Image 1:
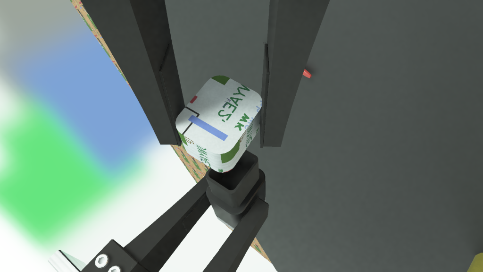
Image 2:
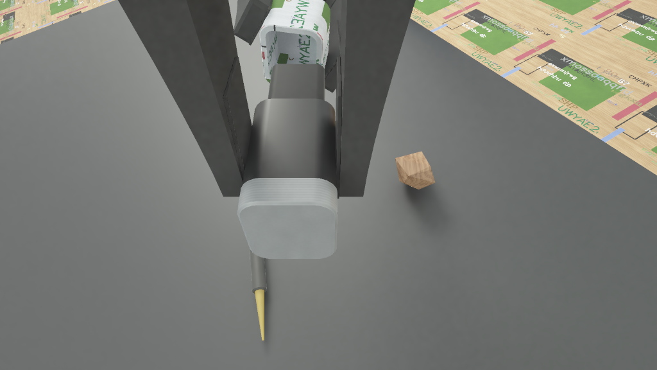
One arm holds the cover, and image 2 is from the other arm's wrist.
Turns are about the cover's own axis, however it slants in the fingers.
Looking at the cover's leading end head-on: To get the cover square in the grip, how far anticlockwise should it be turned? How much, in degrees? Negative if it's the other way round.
-31

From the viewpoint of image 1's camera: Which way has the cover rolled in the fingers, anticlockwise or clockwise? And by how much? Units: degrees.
31° clockwise

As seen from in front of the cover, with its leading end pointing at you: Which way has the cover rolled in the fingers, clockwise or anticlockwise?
Anticlockwise
